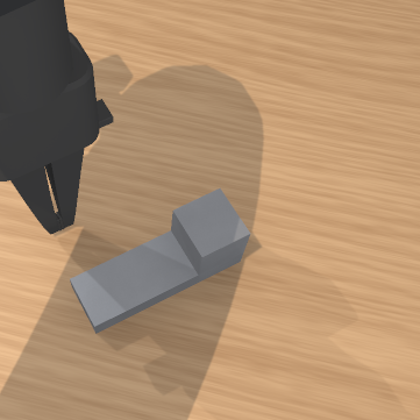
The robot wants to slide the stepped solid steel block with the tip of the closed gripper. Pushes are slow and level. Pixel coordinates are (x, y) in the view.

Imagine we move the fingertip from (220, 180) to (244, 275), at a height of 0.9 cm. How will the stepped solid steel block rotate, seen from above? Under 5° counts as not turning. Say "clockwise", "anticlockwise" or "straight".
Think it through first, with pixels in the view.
In the view, it goes mostly down.
The center of mass is at (175, 256).
The push's line passes right of the center of mass.
Pushing down, right of the center of mass, turns it clockwise.
Answer: clockwise
